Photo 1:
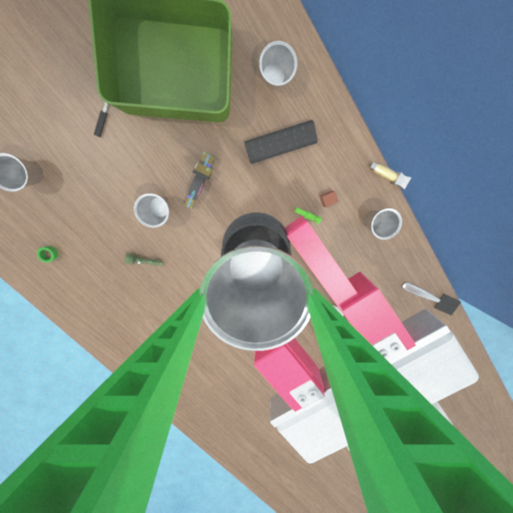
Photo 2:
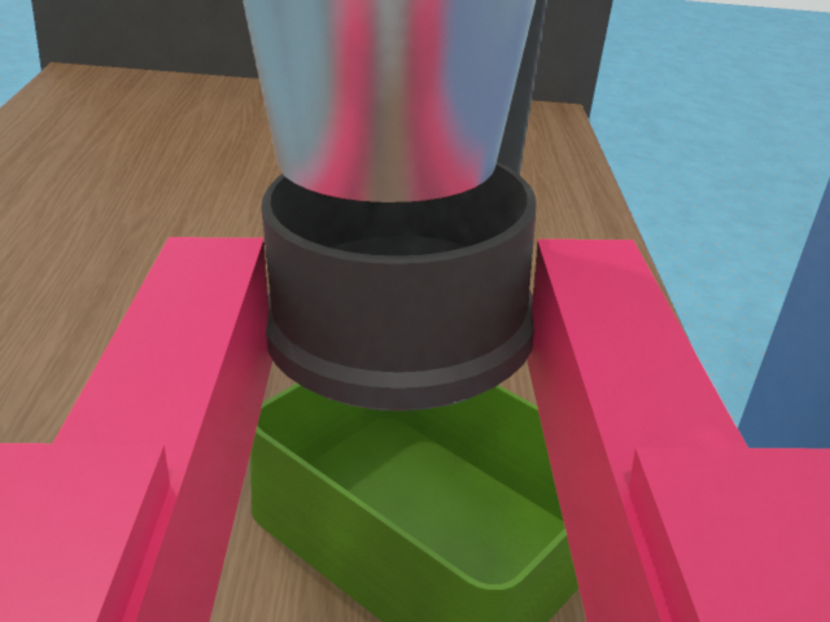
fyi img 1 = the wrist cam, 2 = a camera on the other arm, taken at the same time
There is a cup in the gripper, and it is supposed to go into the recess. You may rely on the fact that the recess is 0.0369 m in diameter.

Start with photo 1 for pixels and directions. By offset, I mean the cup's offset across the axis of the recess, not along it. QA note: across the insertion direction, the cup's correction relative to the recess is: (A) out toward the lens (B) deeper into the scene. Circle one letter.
A
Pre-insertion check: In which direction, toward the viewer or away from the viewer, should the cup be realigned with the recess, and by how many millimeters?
Toward the viewer, 2.9 mm
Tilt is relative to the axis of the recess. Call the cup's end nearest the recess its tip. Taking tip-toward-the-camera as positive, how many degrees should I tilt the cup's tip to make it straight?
3 degrees
